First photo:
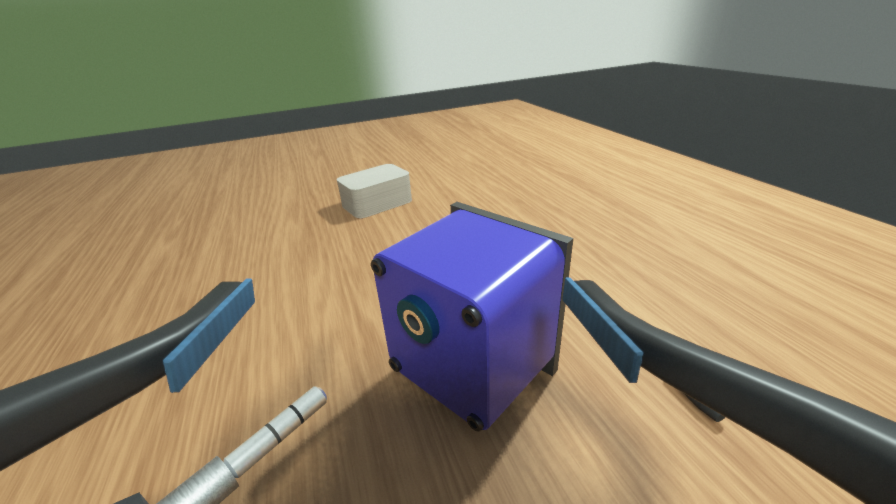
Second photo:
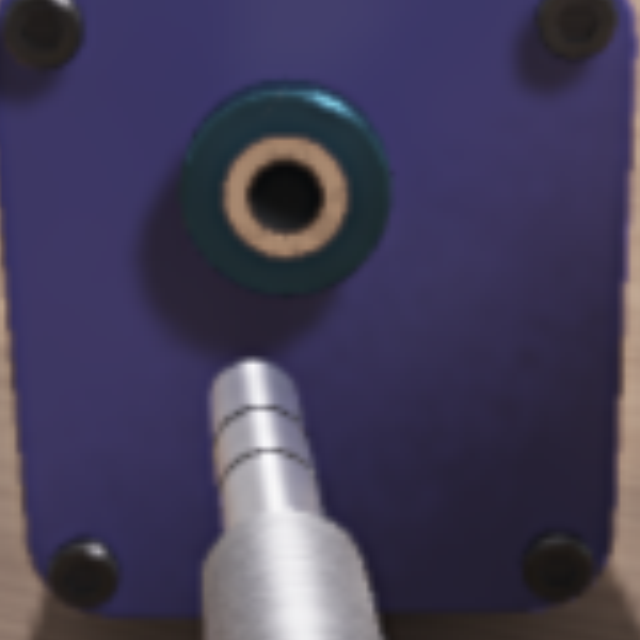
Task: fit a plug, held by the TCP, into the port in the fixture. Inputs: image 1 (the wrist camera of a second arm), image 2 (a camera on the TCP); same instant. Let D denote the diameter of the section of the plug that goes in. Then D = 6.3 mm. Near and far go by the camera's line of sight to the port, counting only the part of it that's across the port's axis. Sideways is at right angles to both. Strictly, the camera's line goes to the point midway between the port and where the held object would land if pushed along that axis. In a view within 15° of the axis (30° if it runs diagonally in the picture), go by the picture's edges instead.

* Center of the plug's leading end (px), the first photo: (322, 392)
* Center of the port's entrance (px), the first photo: (413, 322)
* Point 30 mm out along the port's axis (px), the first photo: (342, 373)
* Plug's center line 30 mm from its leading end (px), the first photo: (227, 471)
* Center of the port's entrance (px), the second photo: (285, 197)
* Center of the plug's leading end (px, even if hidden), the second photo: (252, 399)
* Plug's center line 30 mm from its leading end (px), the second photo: (283, 585)
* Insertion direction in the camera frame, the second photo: [0.00, -0.46, 0.89]
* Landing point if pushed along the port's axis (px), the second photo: (263, 240)
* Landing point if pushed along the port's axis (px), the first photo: (410, 328)
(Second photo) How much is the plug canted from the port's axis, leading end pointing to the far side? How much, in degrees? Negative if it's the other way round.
0
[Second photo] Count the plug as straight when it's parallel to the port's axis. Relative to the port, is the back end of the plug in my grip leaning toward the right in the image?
Yes
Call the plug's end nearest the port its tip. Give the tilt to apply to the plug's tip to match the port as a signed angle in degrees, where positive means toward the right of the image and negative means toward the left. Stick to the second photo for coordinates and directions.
+5°
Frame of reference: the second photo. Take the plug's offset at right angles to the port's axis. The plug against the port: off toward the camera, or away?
away
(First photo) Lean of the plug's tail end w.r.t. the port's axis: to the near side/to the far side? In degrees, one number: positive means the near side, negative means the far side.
+3
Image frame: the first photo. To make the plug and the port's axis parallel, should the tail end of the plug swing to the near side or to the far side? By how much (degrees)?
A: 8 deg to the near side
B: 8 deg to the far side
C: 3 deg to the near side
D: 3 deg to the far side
D
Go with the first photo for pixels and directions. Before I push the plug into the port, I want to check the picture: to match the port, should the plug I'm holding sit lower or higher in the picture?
higher
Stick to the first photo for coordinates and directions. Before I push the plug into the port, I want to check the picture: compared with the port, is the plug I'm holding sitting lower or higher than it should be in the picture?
lower
